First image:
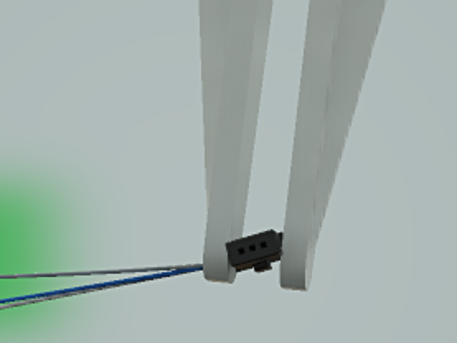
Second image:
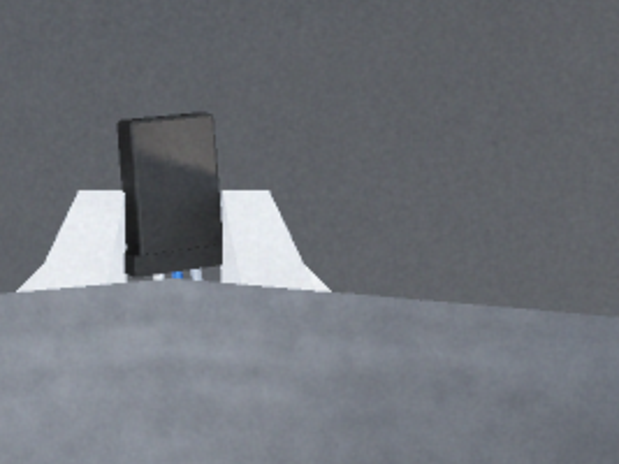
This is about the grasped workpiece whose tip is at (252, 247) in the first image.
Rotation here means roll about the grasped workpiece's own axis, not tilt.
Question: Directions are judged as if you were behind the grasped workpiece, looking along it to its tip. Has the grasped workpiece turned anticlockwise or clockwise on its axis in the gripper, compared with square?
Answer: Clockwise

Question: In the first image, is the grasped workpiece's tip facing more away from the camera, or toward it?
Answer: Toward

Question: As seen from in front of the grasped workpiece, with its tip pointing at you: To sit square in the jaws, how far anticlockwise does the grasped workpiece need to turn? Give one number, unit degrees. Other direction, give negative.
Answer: -22

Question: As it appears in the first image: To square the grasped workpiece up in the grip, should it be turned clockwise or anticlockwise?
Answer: Clockwise
